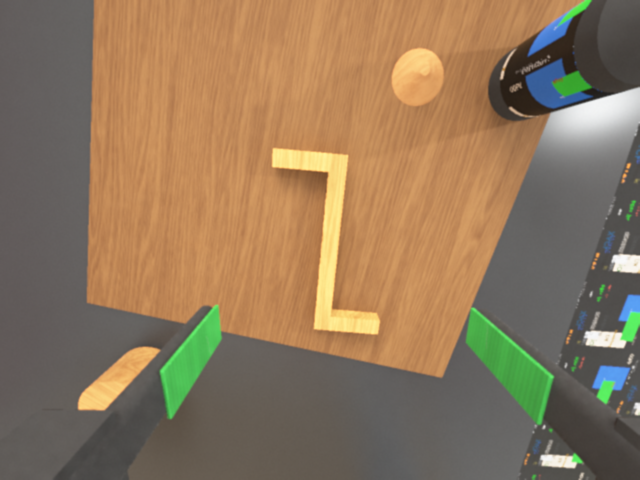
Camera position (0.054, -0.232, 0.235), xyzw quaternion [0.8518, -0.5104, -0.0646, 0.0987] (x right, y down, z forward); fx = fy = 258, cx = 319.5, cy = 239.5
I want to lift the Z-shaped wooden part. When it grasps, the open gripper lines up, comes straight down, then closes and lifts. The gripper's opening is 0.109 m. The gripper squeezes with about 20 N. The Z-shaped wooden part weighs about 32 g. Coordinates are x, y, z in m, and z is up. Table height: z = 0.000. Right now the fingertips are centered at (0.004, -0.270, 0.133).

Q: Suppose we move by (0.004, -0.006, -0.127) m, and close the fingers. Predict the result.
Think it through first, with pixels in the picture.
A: Open fingertips: (281, 246) and (400, 247)
Their height above the table: 0.006 m
Way in: clear.
The fingers overlap it by 0.008 m from their tips.
Width at the pads: 0.014 m
Once gripped, the pads press on it head-on.
Weight: about 32 g
Center of mass: (329, 247), 0.000 m horizontally from the middle of where it's gripped
The pads can hold that.
Answer: It's held firmly, and lifts cleanly.
